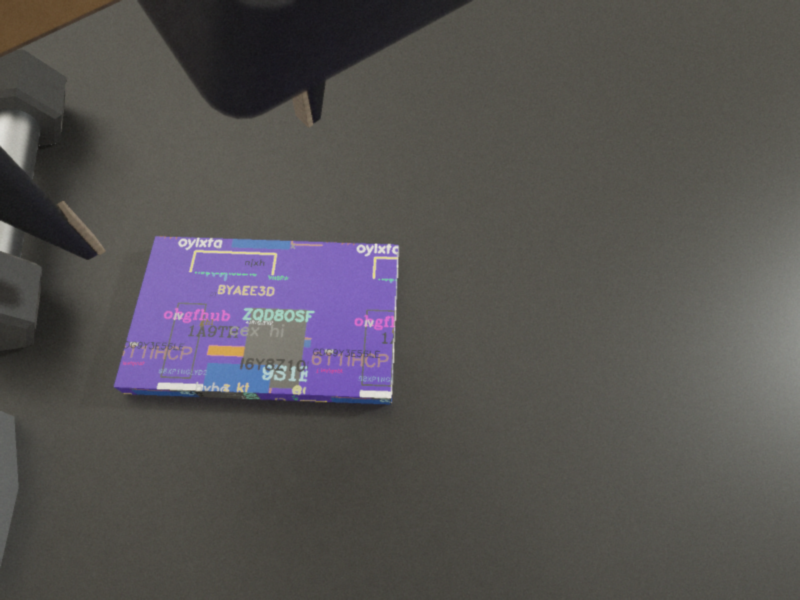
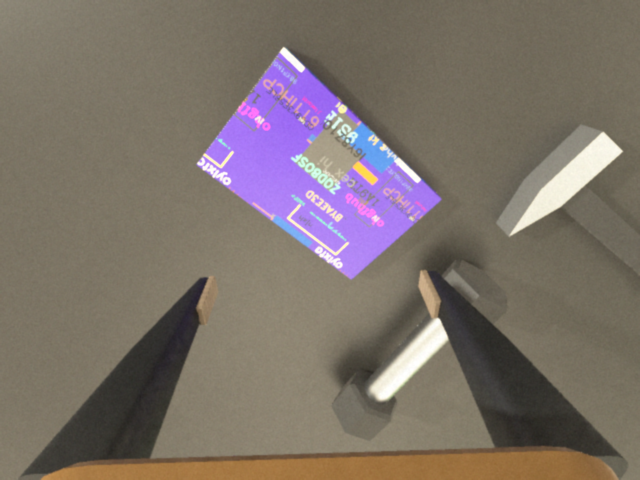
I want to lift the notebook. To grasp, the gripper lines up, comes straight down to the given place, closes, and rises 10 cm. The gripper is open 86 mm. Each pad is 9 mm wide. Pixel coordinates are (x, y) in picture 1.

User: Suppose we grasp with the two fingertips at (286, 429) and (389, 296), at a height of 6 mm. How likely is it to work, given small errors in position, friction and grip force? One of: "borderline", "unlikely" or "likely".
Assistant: unlikely
